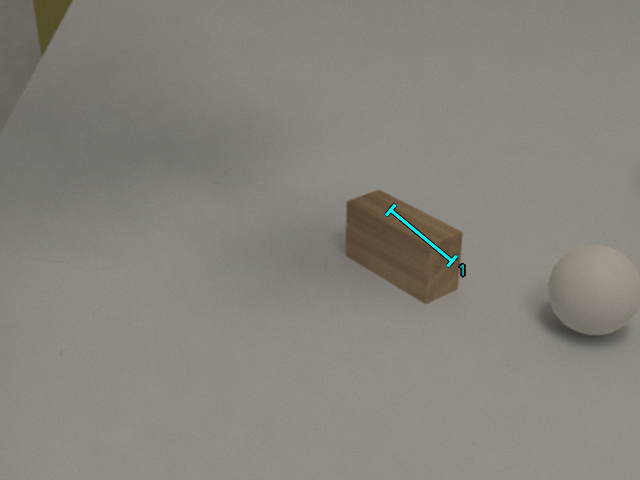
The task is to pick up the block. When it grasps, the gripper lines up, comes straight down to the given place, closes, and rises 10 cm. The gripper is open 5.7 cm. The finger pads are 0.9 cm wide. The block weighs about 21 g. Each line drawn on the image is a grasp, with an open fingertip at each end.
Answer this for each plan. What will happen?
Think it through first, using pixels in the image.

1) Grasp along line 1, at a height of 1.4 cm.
Open fingertips: (390, 210) and (452, 261)
Way in: a finger hits the block at (457, 230).
Answer: A finger hits the block on the way in.
